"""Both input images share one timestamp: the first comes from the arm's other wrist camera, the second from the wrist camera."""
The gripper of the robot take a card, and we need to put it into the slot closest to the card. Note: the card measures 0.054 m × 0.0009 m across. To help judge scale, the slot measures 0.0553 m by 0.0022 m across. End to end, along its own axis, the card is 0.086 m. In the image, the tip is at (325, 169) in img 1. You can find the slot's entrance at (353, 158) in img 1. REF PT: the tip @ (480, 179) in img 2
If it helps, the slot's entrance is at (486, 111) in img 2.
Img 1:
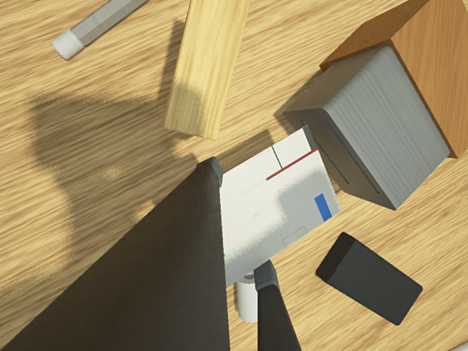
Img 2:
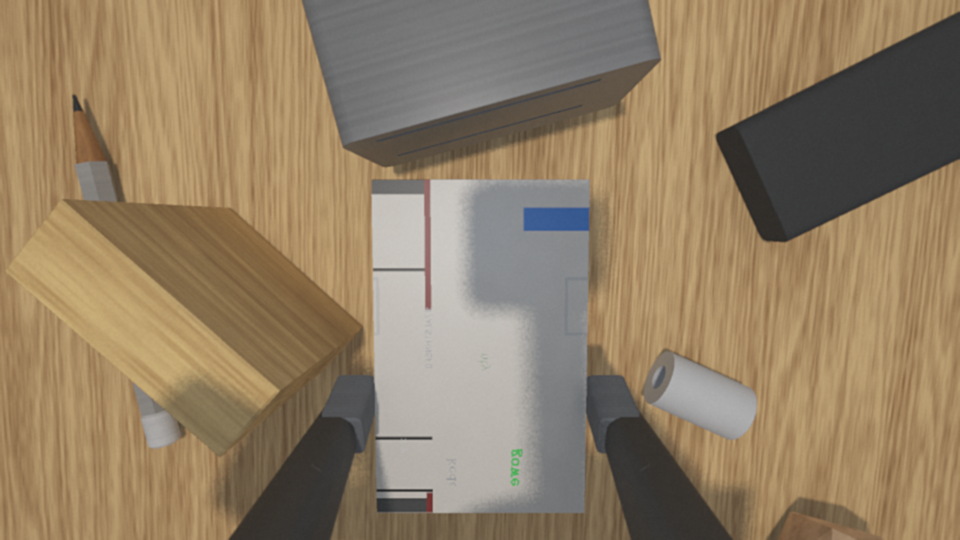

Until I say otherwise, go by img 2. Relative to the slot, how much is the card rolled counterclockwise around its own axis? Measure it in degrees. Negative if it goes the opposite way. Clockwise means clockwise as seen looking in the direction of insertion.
-2.3

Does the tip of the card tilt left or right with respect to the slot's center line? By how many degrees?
right, 14.5°

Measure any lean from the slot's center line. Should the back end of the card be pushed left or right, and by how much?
Right, 14.5°

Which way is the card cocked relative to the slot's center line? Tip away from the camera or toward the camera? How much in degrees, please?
away, 1.8°

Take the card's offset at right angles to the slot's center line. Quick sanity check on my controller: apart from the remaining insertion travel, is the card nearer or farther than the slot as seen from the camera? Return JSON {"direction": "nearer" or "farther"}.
{"direction": "farther"}

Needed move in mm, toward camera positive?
3.0 mm

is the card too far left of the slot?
yes

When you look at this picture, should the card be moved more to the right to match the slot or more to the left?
right
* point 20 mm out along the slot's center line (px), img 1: (327, 184)
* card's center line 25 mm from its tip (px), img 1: (287, 193)
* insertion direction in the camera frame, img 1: [0.72, -0.69, 0.08]
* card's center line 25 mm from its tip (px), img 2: (480, 279)
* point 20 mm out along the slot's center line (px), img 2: (507, 192)
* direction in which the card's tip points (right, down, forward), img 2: [0.00, -1.00, -0.07]
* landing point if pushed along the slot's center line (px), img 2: (465, 119)
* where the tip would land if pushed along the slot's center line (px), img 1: (344, 150)
